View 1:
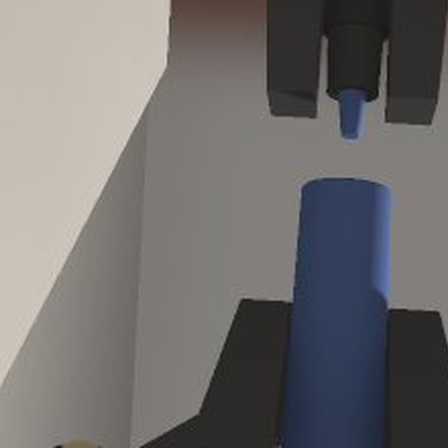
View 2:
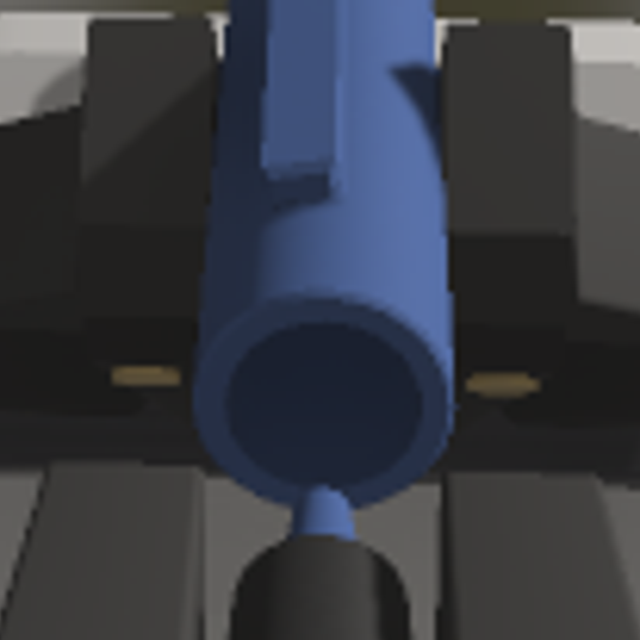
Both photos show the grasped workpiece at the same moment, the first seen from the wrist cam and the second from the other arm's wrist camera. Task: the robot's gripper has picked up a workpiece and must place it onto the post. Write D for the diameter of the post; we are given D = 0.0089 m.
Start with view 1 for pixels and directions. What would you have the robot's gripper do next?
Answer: It's lined up and straight, so guide it straight on.
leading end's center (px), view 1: (346, 189)
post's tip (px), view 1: (349, 136)
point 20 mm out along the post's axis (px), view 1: (341, 275)
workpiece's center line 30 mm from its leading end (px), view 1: (333, 419)
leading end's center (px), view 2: (323, 406)
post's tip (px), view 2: (322, 511)
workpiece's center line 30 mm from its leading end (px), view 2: (328, 94)
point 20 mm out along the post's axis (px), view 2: (325, 267)
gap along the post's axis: 8 mm
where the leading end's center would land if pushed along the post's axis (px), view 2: (322, 511)
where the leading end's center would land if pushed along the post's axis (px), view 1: (349, 136)
